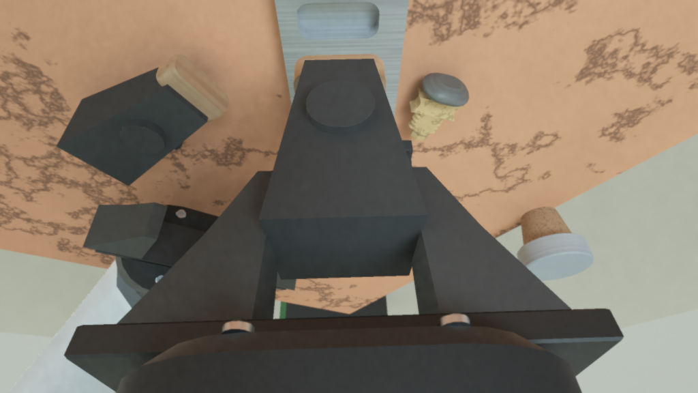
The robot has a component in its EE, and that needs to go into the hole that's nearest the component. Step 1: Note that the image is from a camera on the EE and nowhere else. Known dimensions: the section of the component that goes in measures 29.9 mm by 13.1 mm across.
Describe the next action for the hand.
It's lined up and straight, so slide it straight in.
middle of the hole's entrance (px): (338, 21)
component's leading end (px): (339, 70)
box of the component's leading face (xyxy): [297, 54, 381, 85]
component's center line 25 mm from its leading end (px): (340, 122)
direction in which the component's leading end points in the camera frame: [-0.03, -0.82, 0.57]
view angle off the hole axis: 31 degrees
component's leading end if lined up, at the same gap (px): (339, 70)
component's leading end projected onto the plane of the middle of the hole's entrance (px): (338, 21)
